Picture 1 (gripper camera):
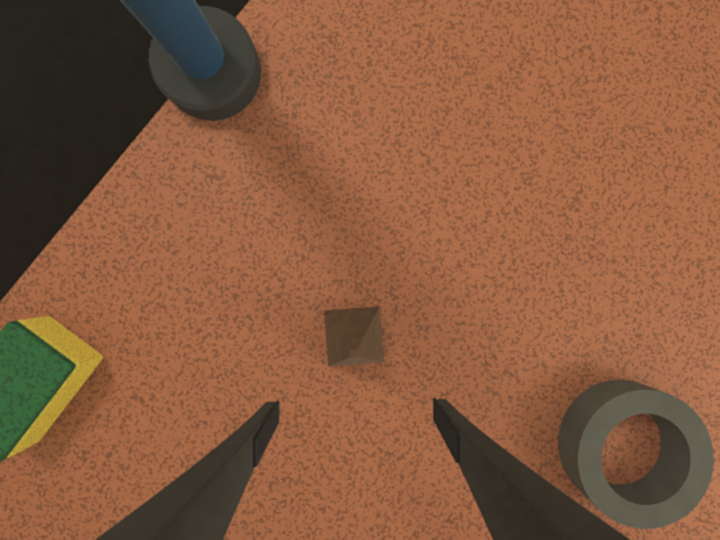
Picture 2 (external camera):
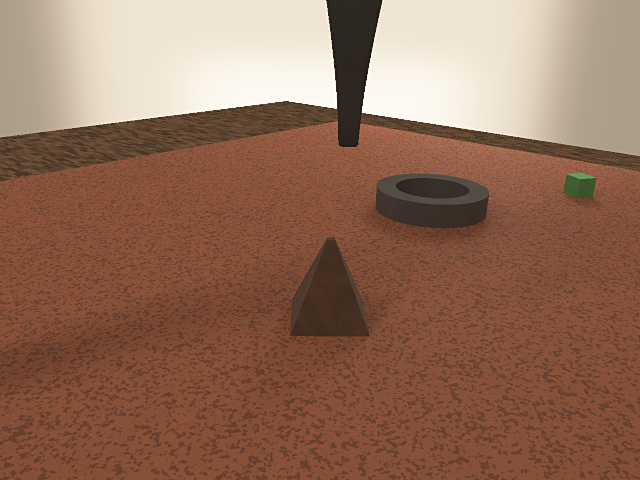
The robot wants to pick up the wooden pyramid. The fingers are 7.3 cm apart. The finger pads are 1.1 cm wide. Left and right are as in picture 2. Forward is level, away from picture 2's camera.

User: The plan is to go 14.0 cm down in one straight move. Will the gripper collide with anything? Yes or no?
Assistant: Yes
